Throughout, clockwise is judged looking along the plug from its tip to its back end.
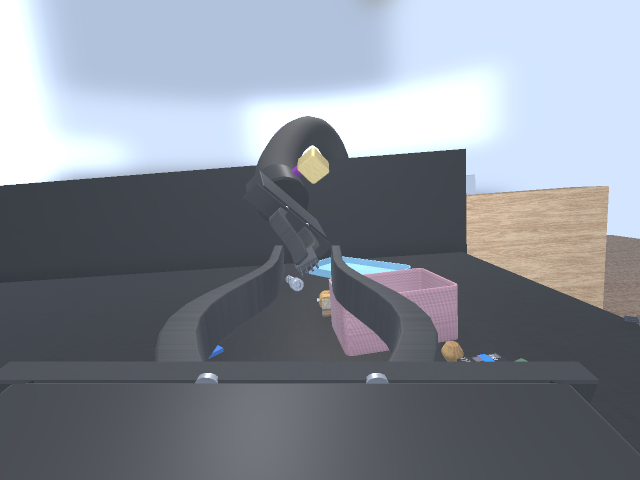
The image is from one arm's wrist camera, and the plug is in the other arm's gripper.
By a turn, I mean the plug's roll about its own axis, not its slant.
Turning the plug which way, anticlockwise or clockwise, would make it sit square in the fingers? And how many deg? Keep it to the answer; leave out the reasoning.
16° anticlockwise
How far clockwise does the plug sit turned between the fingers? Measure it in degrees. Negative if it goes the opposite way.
16
